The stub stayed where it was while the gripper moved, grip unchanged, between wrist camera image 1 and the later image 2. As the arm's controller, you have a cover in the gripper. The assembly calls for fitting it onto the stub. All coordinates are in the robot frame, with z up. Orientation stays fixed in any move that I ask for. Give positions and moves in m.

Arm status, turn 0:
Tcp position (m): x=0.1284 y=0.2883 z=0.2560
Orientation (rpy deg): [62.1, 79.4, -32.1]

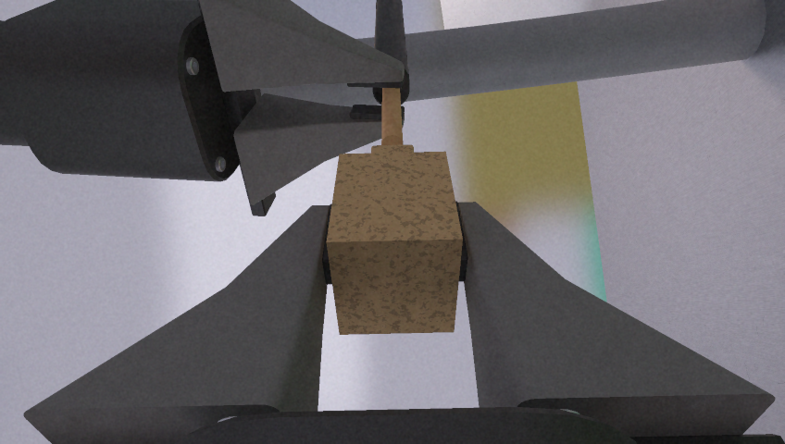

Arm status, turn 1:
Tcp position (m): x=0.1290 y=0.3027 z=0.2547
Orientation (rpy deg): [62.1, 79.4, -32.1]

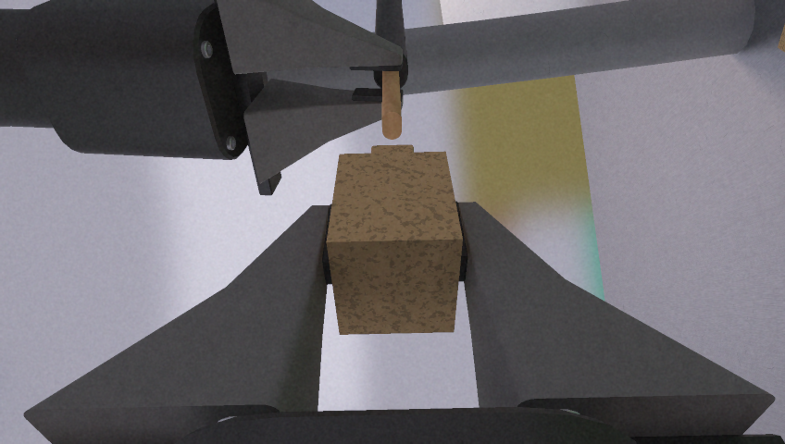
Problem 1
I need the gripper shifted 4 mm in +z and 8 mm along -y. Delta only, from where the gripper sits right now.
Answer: x=0.0000 y=-0.0080 z=0.0040

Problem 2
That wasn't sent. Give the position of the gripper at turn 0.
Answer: x=0.1284 y=0.2883 z=0.2560
